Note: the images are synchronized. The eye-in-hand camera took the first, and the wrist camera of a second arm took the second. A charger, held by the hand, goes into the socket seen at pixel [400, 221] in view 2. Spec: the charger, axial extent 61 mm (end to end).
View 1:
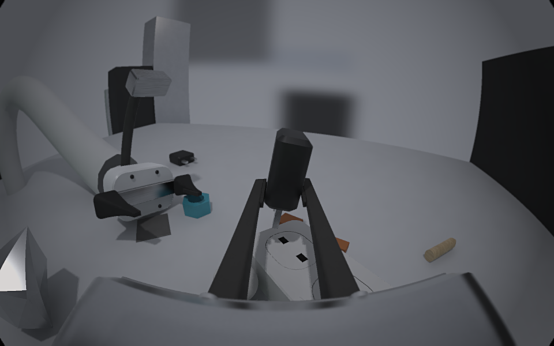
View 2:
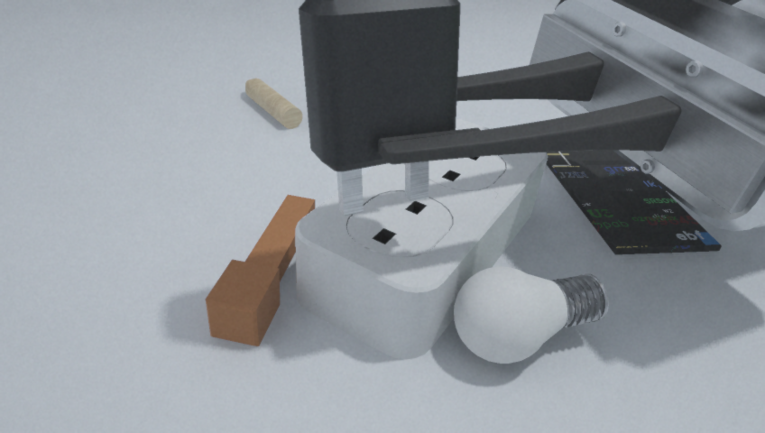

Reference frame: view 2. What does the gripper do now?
Swing the charger's back end 6° right and 7° to the near side, pivoting on its leading end. Roll it 35° counterclockwise, as seen from its back end. Shift the charger 5.9 mm right and 17.5 mm to the far side. Then guide it straight in.
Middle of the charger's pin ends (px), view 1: (275, 217)
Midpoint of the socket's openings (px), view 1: (292, 248)
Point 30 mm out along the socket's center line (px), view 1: (295, 214)
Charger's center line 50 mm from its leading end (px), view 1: (290, 150)
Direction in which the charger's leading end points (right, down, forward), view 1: [-0.19, 0.92, 0.34]
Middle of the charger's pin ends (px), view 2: (384, 205)
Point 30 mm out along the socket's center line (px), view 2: (410, 145)
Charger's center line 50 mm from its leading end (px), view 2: (380, 37)
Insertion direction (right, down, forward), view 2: [-0.08, 0.81, 0.58]
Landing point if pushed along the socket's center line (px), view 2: (380, 249)
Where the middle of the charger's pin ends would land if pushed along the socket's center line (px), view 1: (274, 236)
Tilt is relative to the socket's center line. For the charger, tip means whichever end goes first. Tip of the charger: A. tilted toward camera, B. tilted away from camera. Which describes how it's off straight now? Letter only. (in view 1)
A
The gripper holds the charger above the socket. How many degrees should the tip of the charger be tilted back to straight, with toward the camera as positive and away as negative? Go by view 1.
-3°
